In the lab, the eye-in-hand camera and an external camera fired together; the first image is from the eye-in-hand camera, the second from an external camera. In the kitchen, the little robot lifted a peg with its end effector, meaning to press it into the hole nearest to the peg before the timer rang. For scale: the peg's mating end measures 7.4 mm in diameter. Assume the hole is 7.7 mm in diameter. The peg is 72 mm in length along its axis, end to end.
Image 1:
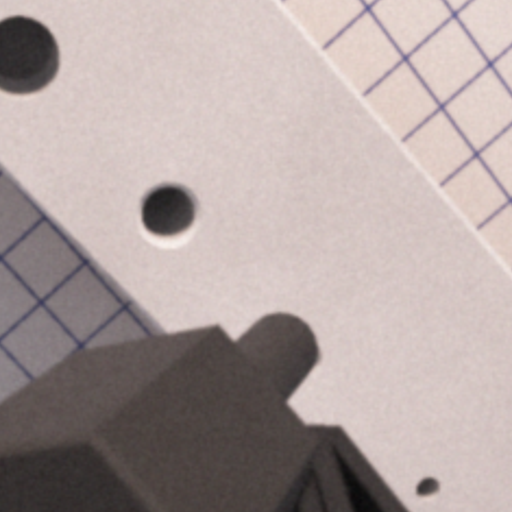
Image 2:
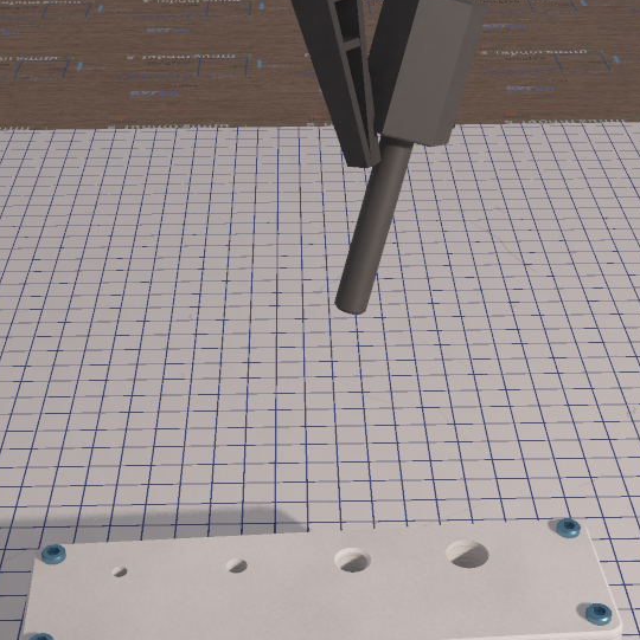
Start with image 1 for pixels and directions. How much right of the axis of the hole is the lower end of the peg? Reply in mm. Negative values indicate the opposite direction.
3.2
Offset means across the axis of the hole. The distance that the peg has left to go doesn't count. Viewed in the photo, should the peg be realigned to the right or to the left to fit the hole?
Left
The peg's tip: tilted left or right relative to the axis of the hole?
right
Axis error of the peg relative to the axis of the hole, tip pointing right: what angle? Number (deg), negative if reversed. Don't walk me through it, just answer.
21
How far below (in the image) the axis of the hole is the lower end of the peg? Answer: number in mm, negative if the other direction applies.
-0.8
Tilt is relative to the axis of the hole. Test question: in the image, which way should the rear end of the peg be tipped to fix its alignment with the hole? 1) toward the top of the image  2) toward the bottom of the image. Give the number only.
2
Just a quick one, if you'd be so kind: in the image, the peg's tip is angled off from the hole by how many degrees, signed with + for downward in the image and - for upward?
+3°
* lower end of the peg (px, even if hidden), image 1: [282, 347]
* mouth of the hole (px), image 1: [168, 215]
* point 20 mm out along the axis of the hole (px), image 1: [185, 243]
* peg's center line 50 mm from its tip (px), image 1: [146, 495]
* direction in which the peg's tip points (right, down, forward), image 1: [0.27, -0.36, 0.89]
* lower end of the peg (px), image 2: [349, 310]
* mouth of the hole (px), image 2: [352, 559]
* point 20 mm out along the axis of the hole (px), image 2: [353, 497]
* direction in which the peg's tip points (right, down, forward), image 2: [-0.26, 0.93, 0.25]
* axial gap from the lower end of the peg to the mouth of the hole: 75.4 mm
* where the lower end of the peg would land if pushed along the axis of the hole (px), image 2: [347, 567]
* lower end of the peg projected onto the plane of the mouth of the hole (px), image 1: [191, 209]
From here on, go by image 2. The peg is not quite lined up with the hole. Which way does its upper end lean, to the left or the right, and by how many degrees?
To the right, 15°
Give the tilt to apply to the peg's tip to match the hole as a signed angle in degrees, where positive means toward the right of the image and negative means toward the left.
+15°
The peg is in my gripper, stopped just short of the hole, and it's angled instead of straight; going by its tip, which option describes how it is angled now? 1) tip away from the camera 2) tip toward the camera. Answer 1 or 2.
2
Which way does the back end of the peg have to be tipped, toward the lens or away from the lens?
Toward the lens
